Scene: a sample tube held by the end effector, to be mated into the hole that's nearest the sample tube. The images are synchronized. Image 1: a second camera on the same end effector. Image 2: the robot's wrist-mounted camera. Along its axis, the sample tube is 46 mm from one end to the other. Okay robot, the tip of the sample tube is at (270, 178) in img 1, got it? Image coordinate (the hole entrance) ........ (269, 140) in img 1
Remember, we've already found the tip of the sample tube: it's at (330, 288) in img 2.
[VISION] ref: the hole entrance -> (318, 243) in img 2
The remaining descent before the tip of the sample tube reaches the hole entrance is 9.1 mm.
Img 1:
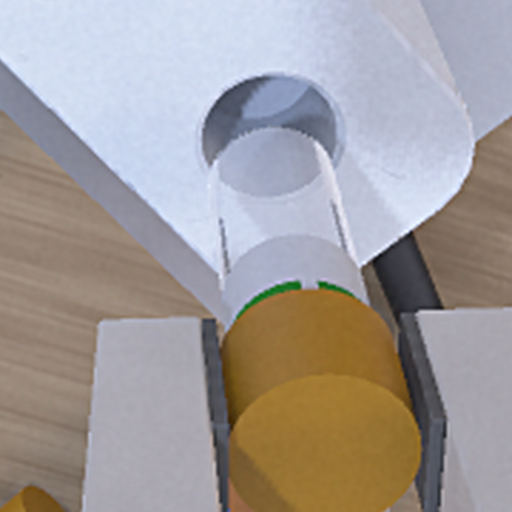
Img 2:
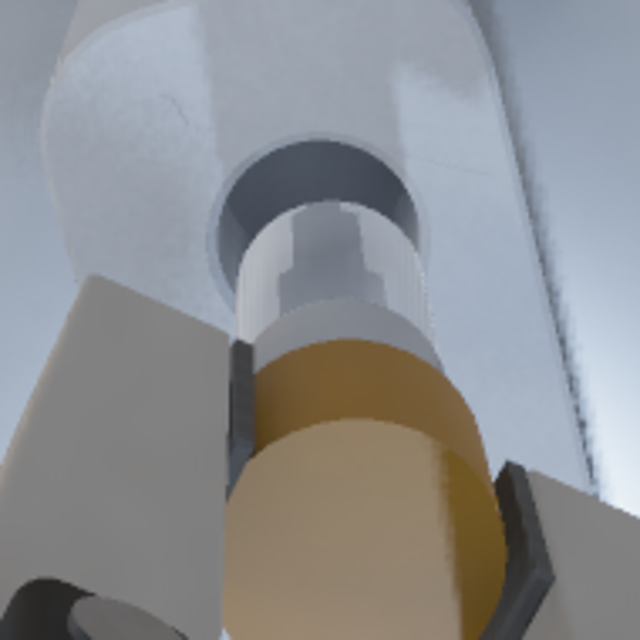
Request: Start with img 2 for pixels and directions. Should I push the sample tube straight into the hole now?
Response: Yes. It's lined up and straight, so push it straight in.
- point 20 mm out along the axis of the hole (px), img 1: (288, 233)
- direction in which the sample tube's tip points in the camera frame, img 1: [0.04, -0.51, 0.86]
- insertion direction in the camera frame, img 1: [0.04, -0.51, 0.86]
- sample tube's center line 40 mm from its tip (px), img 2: (350, 513)
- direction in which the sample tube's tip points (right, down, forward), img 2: [0.00, -0.38, 0.92]
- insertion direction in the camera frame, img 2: [0.00, -0.38, 0.92]
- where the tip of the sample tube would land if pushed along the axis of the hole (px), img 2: (326, 250)
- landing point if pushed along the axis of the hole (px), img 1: (262, 138)
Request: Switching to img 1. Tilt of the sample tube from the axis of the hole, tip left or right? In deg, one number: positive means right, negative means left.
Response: 0
